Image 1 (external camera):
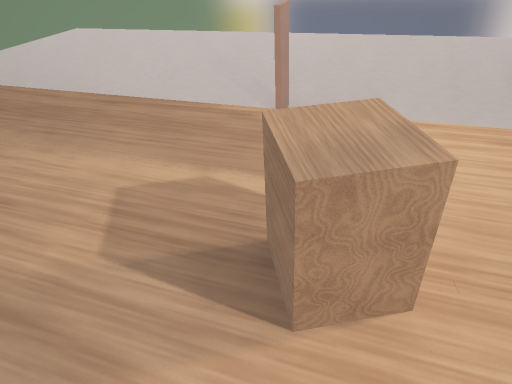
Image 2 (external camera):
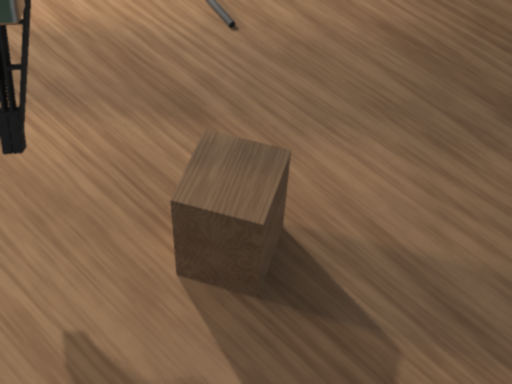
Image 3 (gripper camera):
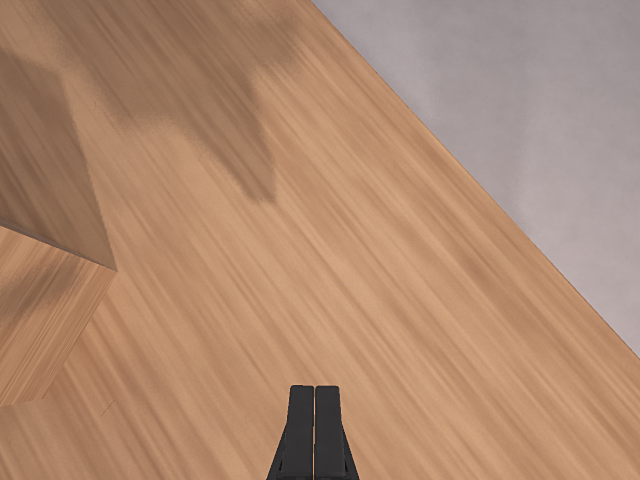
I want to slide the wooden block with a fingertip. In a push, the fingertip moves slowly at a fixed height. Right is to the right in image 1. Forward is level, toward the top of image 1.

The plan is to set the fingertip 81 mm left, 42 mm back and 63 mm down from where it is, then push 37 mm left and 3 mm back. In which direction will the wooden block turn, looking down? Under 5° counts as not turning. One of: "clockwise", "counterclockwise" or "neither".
neither
